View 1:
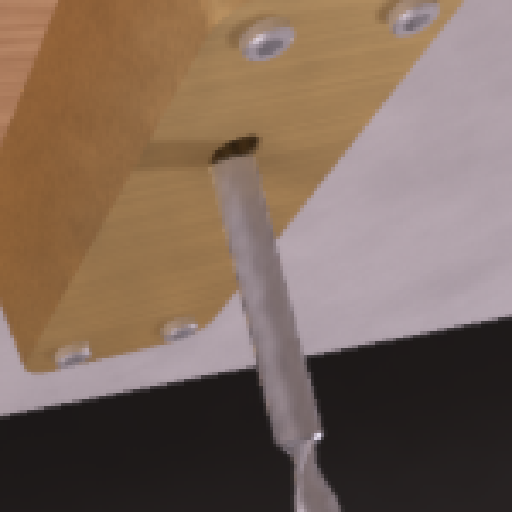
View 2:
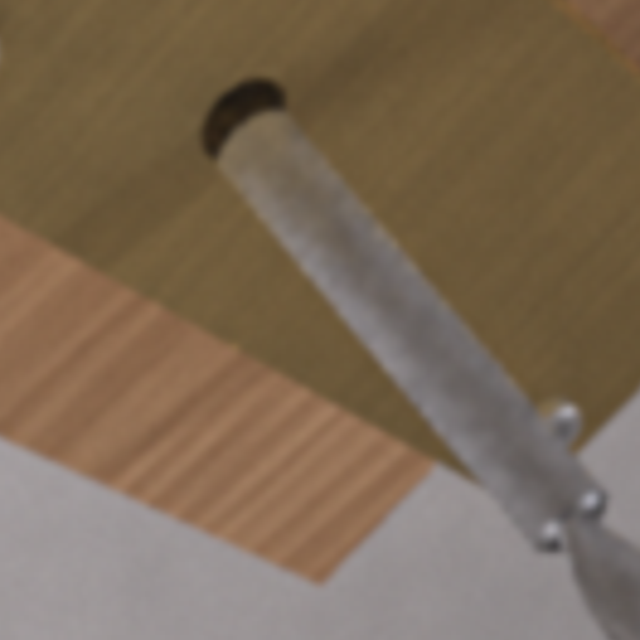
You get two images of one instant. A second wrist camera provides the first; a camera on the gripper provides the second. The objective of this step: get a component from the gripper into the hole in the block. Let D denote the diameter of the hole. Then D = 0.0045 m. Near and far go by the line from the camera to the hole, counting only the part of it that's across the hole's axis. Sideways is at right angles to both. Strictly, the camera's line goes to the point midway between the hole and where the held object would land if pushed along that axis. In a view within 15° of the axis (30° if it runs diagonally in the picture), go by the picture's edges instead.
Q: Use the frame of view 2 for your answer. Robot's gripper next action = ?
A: Tilt the component's back end 12° toward the camera, pivoting on its leading end. Shift the component 0.6 mm toward the camera. Then slide it straight in.
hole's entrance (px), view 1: [235, 151]
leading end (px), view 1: [231, 159]
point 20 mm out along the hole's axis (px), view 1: [319, 345]
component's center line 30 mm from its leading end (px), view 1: [309, 478]
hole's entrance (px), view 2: [243, 119]
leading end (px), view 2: [249, 136]
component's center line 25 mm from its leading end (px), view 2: [553, 500]
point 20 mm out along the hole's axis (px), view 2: [466, 369]
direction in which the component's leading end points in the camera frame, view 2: [-0.58, -0.74, 0.35]
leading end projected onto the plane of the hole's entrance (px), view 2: [243, 129]
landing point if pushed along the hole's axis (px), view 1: [229, 155]

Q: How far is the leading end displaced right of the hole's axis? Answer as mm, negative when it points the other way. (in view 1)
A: -0.7

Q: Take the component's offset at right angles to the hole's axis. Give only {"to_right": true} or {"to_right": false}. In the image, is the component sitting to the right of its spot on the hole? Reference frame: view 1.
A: {"to_right": false}
